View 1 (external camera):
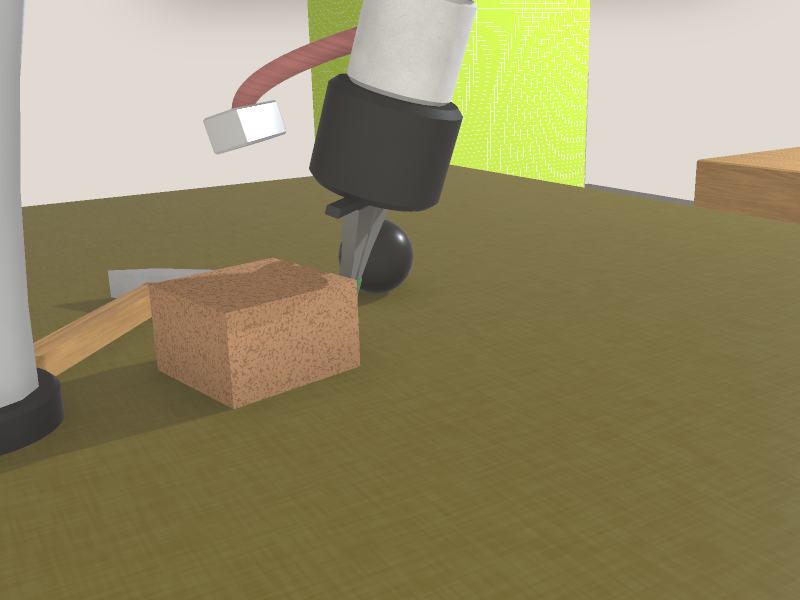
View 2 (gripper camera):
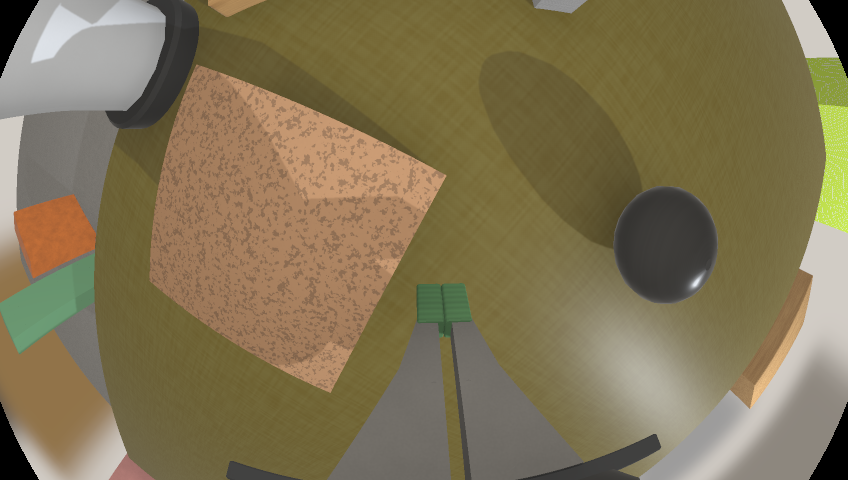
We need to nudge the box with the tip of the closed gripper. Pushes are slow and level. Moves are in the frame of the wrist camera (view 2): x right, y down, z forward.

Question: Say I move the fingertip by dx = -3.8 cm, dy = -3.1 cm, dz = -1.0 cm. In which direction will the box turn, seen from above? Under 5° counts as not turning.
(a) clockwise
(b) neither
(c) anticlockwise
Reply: c

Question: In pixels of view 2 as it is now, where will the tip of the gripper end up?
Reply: (342, 215)

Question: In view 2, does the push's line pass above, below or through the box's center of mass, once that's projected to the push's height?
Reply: Above it

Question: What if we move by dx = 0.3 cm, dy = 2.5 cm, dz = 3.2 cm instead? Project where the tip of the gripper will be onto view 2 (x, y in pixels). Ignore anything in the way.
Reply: (442, 326)

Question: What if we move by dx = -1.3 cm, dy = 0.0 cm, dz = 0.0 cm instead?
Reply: (408, 292)

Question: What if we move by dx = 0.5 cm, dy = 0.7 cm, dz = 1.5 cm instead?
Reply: (448, 301)

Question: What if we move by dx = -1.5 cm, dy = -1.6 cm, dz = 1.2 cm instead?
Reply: (405, 252)

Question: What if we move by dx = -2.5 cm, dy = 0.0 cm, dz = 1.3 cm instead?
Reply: (385, 287)
